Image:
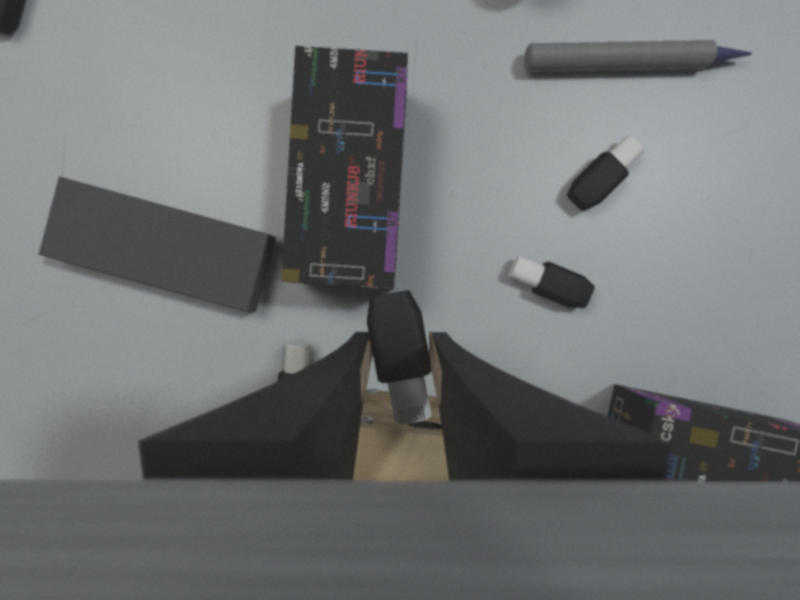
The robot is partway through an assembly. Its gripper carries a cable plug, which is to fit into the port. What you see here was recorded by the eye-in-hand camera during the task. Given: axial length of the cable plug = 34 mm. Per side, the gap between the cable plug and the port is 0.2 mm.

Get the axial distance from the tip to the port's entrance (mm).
3.4

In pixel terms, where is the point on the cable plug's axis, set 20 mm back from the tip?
(399, 346)

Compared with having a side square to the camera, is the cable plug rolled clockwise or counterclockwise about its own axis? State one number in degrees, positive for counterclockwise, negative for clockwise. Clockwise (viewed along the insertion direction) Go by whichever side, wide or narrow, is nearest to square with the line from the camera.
-1

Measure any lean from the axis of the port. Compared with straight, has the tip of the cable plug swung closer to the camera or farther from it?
farther

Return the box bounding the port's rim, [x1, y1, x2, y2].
[406, 420, 443, 429]

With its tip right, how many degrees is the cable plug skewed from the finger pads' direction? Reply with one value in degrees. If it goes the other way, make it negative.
11

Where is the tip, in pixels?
(413, 418)

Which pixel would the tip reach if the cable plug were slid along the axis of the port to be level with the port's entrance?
(411, 430)

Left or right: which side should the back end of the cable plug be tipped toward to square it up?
Right

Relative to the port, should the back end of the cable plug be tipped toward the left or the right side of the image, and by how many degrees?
Toward the right side, 16 degrees

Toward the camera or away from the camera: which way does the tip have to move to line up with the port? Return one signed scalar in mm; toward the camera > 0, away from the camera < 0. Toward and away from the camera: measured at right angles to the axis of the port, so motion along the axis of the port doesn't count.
-6.9

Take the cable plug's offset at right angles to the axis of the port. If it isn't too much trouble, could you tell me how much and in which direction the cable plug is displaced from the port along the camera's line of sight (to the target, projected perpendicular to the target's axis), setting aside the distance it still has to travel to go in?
6.9 mm toward the camera

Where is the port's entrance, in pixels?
(425, 424)

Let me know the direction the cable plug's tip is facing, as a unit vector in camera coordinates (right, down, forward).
[0.18, 0.98, 0.07]
